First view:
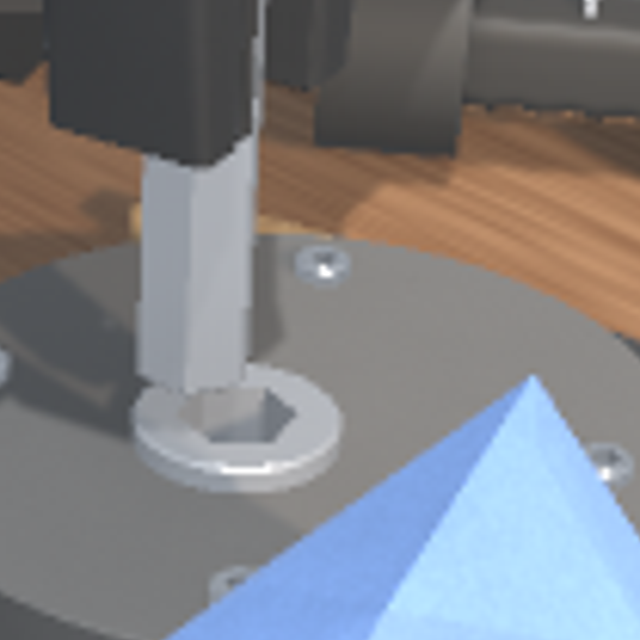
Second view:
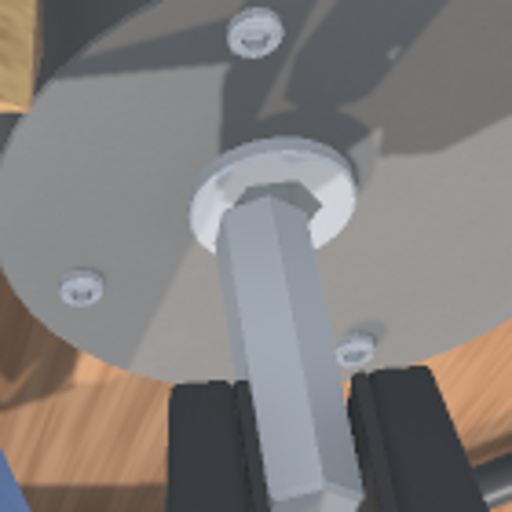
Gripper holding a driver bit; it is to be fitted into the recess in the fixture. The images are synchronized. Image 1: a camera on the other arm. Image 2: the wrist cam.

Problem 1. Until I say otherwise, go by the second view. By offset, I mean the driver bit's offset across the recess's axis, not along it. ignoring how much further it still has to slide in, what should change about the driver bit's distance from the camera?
make it farther

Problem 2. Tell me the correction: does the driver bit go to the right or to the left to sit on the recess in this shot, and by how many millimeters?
To the right, 2 millimeters

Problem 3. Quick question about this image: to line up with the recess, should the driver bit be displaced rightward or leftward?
It should be displaced rightward.

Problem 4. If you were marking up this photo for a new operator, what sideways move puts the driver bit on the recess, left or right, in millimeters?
Right, 2 mm

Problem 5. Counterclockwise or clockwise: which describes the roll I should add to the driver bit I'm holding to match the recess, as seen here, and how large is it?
Clockwise, 18°.
